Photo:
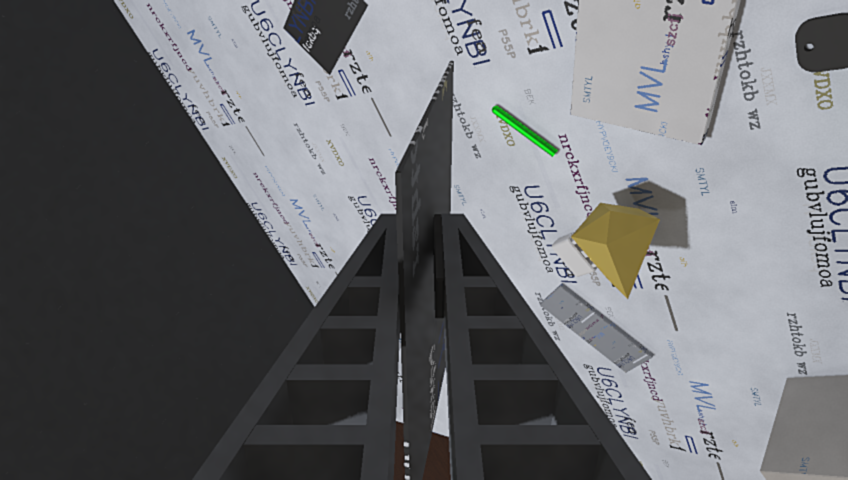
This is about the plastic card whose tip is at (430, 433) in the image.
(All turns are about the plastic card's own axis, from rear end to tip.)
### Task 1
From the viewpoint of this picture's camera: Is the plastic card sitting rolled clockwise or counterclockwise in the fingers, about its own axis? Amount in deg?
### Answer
10.3 degrees clockwise
